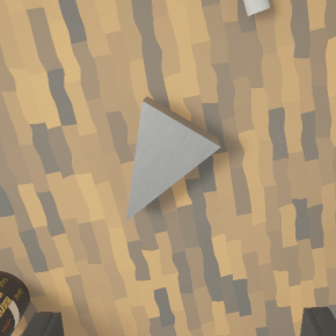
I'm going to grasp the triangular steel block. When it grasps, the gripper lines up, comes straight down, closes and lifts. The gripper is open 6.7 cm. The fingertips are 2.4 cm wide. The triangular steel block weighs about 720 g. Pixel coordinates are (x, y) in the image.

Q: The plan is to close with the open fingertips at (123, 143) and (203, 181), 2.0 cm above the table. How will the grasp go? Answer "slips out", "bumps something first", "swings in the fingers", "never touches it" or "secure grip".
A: secure grip
